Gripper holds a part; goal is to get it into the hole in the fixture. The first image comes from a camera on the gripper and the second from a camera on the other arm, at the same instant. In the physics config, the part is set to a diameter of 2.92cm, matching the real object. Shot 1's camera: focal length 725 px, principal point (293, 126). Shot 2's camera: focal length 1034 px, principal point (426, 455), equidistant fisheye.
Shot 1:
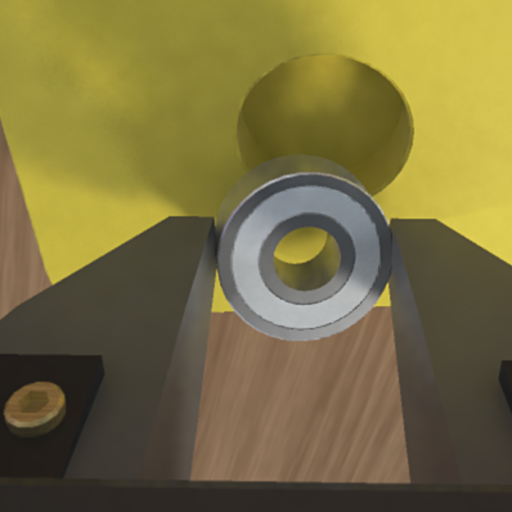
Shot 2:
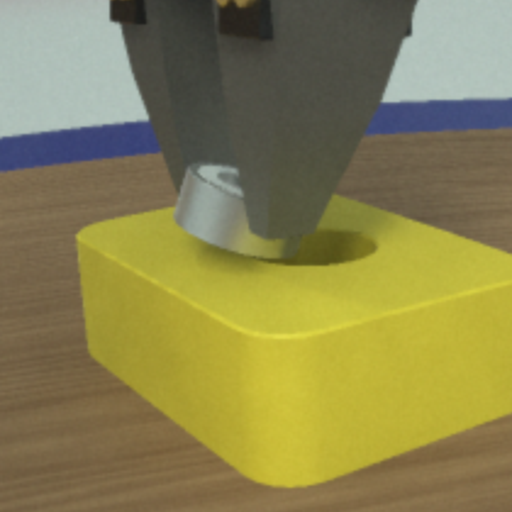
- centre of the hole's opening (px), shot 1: (323, 136)
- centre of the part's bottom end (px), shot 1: (296, 234)
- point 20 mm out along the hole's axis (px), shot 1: (326, 204)
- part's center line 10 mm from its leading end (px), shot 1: (305, 255)
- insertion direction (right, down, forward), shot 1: [0.02, -0.49, 0.87]
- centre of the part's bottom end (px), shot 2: (235, 232)
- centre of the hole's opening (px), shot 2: (311, 245)
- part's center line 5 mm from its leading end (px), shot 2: (241, 212)
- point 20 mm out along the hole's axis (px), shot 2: (310, 161)
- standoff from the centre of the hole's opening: 5.1 mm
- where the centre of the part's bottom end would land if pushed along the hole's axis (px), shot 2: (236, 253)
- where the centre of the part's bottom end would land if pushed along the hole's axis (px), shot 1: (296, 217)

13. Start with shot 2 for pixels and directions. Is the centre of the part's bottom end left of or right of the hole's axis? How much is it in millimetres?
left, 17.3 mm

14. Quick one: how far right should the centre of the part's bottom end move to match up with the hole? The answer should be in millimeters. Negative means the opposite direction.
17.3

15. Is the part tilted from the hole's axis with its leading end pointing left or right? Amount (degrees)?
left, 20 degrees

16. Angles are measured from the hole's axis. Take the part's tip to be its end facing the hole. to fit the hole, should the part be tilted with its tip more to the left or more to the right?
right

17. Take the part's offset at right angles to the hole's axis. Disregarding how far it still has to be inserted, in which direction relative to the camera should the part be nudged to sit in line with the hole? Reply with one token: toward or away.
away
